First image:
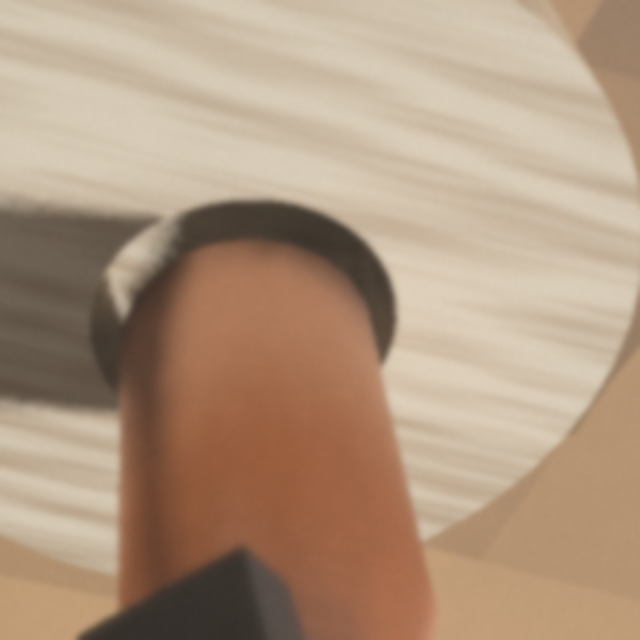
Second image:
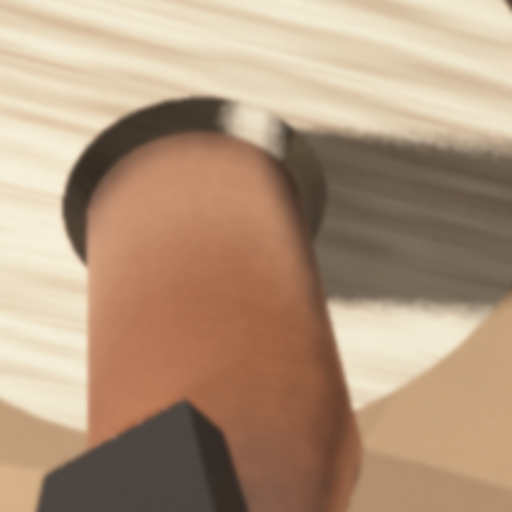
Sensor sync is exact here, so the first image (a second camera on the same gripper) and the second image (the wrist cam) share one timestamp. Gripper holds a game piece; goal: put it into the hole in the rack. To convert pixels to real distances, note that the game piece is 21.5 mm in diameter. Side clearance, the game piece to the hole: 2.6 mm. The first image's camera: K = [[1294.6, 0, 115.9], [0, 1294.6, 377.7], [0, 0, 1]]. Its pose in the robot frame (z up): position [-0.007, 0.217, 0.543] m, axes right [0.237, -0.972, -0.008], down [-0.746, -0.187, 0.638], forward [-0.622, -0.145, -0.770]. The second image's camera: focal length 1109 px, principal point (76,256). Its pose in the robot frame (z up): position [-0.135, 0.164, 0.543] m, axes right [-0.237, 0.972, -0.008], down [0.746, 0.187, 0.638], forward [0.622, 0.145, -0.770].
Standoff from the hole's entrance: 1.6 mm
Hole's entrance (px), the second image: (193,209)
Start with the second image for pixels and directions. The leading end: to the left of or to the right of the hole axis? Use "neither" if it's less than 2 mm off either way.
neither
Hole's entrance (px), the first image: (242,330)
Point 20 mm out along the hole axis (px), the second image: (209,348)
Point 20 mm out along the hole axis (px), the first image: (260,491)
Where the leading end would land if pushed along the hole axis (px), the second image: (193,209)
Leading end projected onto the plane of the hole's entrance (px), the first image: (242,330)
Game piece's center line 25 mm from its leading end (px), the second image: (216,403)
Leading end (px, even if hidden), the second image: (194,219)
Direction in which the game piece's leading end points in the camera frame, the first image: [0.01, -0.64, 0.77]
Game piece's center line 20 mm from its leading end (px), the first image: (262,506)
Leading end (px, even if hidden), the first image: (244,341)
